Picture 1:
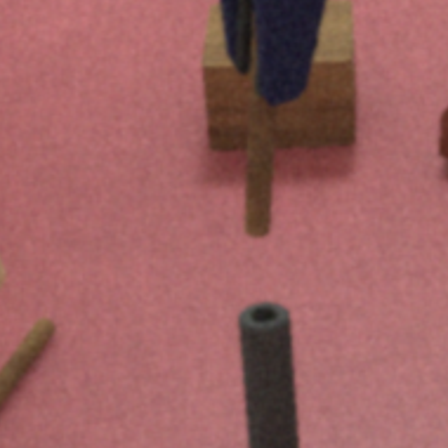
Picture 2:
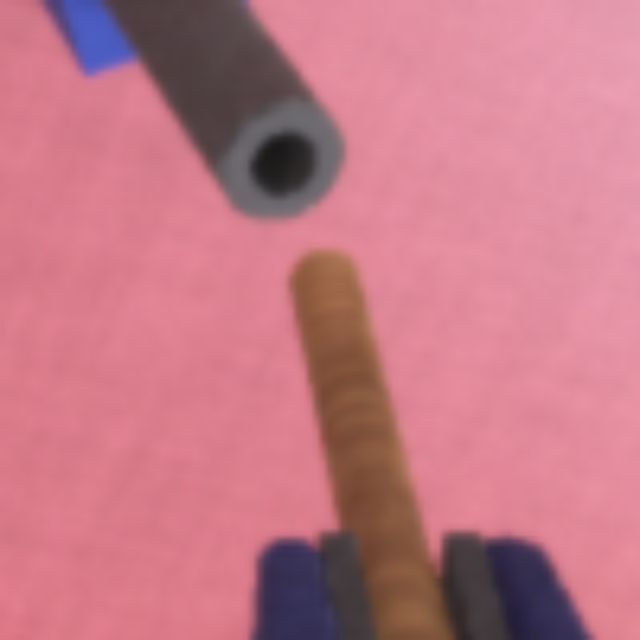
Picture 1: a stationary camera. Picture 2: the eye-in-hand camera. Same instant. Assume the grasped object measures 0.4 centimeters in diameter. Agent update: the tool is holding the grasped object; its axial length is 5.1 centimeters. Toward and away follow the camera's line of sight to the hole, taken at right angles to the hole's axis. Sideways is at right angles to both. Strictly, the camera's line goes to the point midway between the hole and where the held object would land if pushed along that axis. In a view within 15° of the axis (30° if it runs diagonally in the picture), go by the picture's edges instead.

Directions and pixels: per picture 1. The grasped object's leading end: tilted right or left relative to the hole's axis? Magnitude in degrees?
left, 6°

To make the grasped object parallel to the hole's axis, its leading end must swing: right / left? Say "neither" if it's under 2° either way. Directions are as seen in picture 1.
right
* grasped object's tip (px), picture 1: (256, 231)
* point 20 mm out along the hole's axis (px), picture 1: (255, 204)
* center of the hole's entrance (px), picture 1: (264, 314)
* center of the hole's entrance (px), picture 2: (283, 164)
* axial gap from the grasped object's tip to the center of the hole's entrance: 17 mm
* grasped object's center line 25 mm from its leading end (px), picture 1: (263, 101)
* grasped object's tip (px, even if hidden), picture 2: (323, 276)
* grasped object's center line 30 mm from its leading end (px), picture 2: (395, 590)
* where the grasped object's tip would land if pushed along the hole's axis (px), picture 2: (235, 144)
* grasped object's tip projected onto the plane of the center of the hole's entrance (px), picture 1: (264, 327)
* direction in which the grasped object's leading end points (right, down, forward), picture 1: [-0.06, 0.81, 0.58]
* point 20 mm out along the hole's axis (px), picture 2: (392, 321)

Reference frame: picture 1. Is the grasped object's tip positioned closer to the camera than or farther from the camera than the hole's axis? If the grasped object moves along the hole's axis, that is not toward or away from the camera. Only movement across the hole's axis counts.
closer

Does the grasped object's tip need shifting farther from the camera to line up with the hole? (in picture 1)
yes

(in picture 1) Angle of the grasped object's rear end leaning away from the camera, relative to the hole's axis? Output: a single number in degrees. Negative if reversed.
-10

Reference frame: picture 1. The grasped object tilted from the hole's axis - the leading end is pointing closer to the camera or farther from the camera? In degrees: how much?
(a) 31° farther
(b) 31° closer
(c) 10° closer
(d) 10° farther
d

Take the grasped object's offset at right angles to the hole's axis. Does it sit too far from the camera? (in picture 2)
No.

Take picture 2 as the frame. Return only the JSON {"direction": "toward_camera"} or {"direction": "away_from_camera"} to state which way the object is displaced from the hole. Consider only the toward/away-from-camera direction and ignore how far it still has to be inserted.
{"direction": "toward_camera"}
